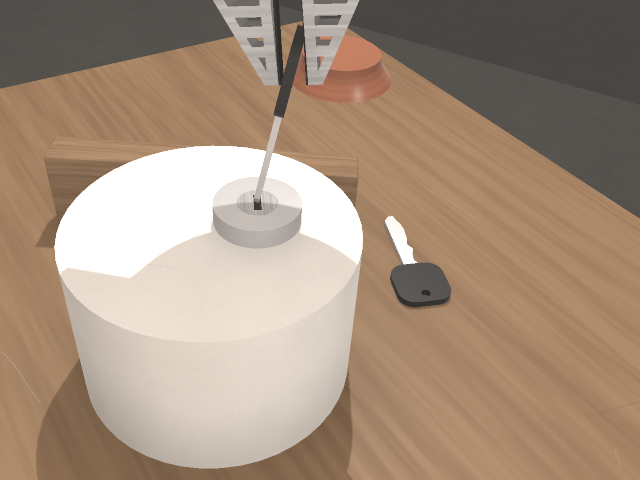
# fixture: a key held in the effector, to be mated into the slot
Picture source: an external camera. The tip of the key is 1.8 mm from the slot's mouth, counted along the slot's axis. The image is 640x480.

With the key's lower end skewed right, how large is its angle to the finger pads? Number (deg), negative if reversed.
-19

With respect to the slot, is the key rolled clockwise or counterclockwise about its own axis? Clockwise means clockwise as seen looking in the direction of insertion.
clockwise

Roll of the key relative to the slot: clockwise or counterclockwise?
clockwise

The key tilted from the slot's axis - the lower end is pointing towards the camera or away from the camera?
towards

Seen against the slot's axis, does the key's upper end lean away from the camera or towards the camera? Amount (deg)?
away, 2 degrees

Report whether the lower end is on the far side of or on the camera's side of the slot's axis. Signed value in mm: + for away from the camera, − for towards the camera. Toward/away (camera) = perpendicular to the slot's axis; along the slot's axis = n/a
-1.0

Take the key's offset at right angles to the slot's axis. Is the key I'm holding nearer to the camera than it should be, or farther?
It's nearer than it should be.

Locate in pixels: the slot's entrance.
(257, 202)

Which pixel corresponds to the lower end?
(256, 200)

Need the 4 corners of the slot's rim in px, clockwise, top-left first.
(253, 195), (260, 195), (262, 210), (254, 210)

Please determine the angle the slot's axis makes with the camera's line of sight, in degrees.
53 degrees

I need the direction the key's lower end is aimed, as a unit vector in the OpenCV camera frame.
[-0.26, 0.77, 0.58]

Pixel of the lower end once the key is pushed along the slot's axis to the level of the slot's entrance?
(256, 204)

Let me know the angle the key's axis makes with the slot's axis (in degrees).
12 degrees
